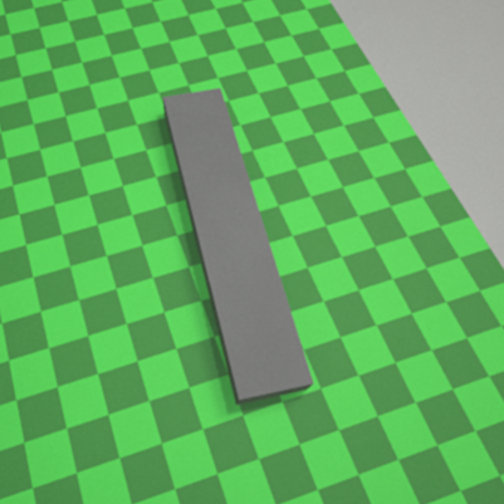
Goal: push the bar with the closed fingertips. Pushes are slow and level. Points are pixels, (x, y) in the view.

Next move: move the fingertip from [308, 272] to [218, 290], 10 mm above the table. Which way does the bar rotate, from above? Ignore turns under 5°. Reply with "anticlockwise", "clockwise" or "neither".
clockwise
